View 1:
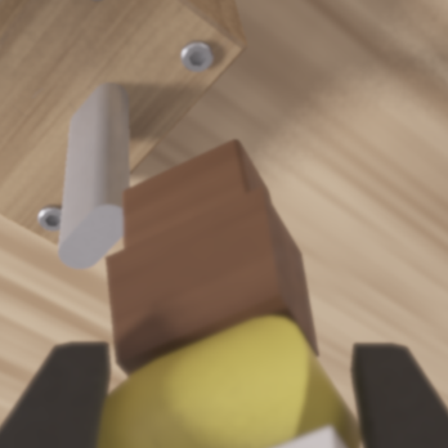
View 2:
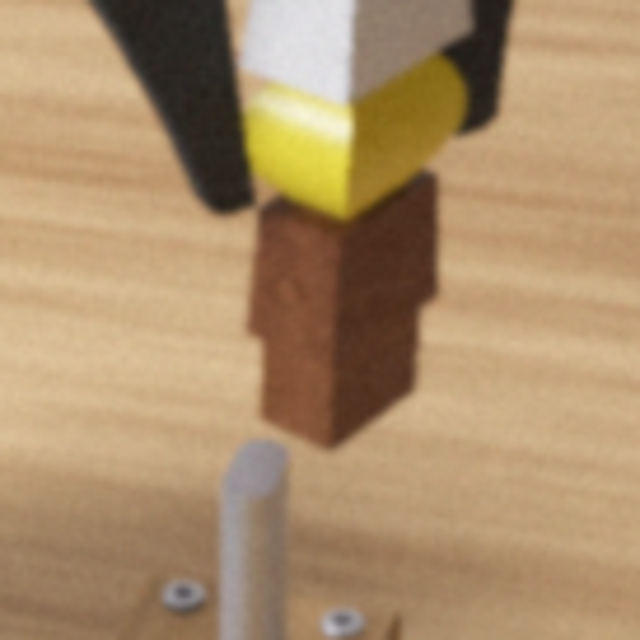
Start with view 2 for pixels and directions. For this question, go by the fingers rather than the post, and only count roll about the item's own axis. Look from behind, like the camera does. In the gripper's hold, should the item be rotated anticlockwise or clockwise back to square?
It should be rotated clockwise by 26 degrees.
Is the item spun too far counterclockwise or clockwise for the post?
Clockwise
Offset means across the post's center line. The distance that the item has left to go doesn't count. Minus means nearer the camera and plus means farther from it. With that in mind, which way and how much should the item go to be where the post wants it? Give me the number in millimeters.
-11.5 mm
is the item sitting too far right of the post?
yes
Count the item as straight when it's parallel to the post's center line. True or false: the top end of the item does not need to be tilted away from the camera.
False
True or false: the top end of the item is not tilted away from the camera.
True
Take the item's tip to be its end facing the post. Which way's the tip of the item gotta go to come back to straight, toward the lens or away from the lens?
Toward
